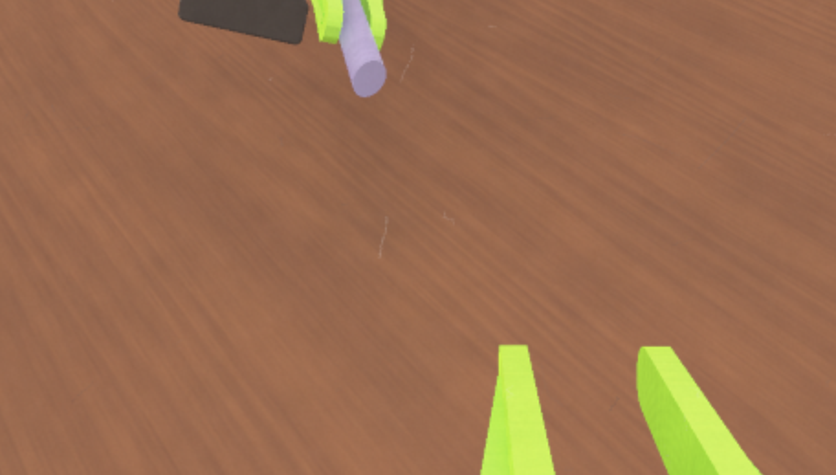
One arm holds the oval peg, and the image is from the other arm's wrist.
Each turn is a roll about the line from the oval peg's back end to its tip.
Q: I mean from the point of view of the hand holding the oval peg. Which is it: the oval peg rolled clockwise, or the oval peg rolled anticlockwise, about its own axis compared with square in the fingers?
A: Anticlockwise
